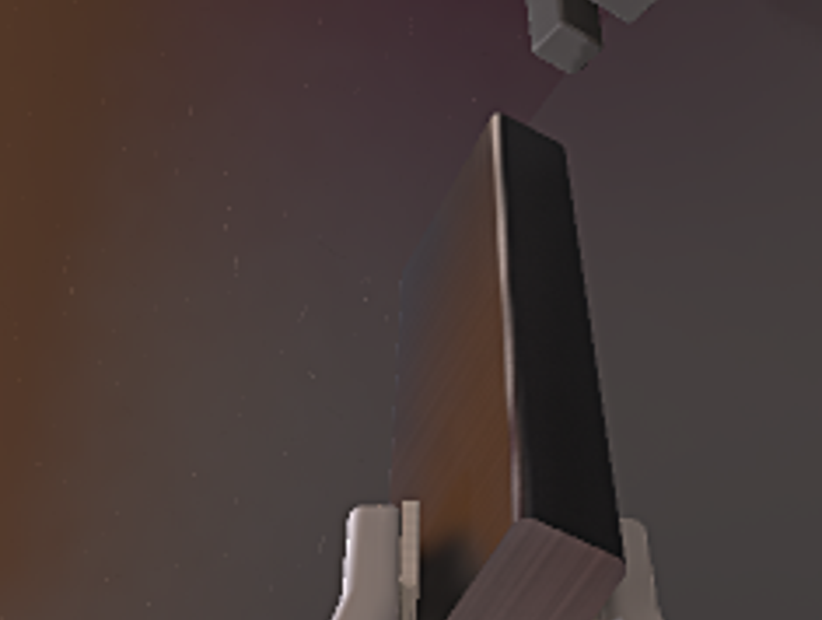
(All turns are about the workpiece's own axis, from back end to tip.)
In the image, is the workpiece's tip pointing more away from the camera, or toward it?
away
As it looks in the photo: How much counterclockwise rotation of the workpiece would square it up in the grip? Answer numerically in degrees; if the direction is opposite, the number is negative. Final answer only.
25
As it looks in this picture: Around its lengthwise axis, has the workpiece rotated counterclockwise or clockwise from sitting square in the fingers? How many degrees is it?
25 deg clockwise
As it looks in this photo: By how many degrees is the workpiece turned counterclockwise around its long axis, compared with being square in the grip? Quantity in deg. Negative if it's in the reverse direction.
-25
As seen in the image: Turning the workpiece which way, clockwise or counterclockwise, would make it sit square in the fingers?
counterclockwise
